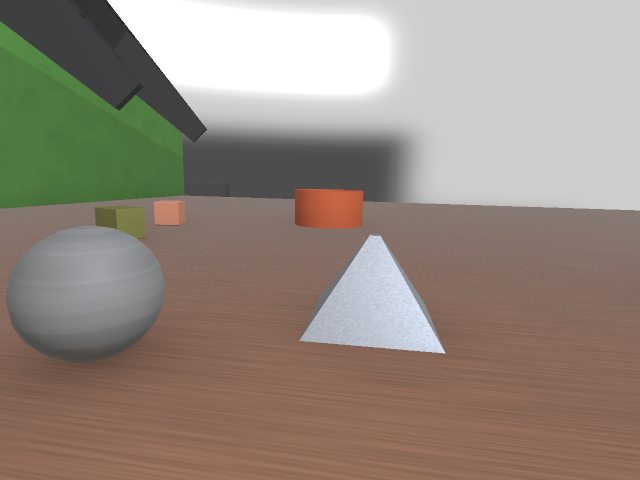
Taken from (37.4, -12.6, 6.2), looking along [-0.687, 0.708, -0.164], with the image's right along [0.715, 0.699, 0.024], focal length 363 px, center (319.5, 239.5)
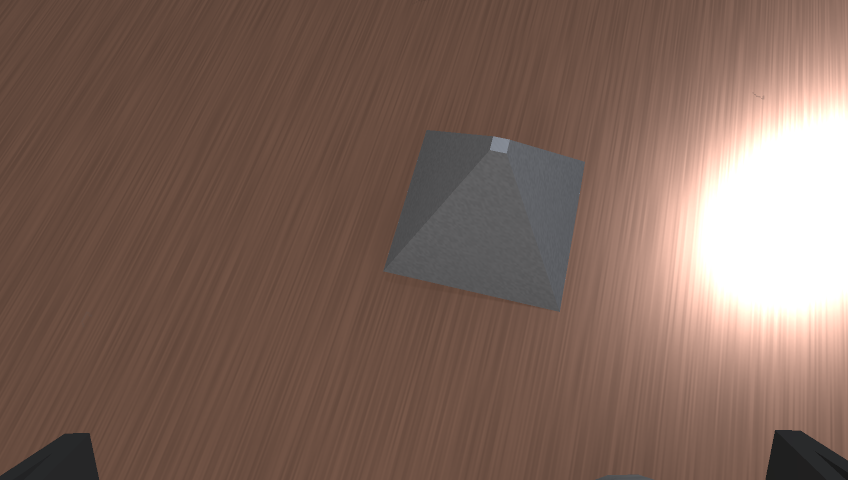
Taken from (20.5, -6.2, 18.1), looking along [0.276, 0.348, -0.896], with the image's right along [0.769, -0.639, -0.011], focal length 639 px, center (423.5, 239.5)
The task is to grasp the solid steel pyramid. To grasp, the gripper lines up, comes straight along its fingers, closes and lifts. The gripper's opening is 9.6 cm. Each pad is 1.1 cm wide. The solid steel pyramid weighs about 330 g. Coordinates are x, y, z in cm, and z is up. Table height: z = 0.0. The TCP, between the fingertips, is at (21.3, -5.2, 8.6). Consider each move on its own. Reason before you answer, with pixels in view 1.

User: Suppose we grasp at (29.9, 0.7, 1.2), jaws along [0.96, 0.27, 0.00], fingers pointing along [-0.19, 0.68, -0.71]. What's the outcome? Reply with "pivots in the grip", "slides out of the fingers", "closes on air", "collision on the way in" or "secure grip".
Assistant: Open fingertips: (311, 283) and (539, 324)
Their height above the table: 1.2 cm
Way in: clear.
The fingers overlap it by 2.0 cm from their tips.
They meet a corner or a slope.
That's too steep for friction to hold.
Answer: slides out of the fingers

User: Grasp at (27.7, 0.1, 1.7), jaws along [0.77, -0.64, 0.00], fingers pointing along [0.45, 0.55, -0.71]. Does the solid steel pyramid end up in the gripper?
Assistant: Open fingertips: (342, 258) and (391, 322)
Their height above the table: 1.7 cm
Way in: clear.
The fingers overlap it by 1.3 cm from their tips.
They meet a corner or a slope.
That's too steep for friction to hold.
Answer: No.
